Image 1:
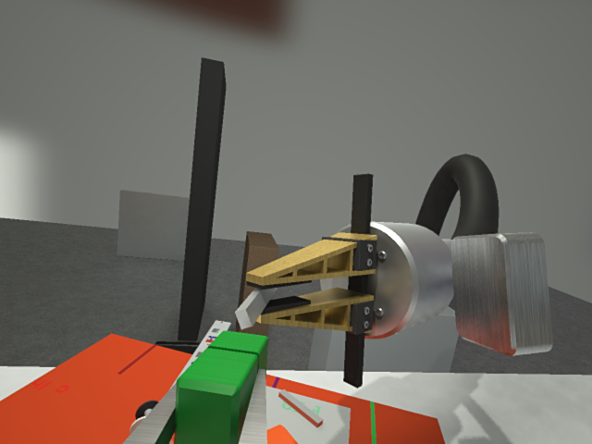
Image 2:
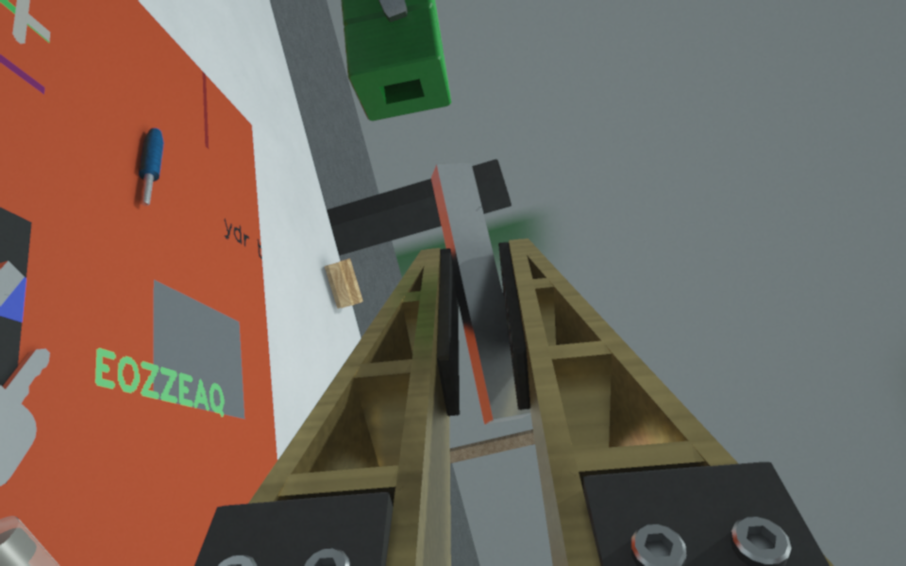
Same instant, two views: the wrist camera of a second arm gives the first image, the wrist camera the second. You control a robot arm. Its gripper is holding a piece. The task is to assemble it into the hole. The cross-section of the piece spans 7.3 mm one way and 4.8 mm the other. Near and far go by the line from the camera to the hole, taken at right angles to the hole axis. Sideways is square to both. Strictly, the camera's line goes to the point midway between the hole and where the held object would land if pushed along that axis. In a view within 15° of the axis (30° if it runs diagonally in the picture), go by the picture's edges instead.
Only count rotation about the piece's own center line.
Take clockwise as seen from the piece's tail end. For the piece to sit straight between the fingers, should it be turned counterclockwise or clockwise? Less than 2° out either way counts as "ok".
Counterclockwise
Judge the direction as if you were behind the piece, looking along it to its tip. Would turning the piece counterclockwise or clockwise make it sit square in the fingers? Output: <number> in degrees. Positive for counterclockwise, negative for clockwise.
21.4
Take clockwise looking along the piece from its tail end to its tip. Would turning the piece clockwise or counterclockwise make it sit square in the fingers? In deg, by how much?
21.4° counterclockwise
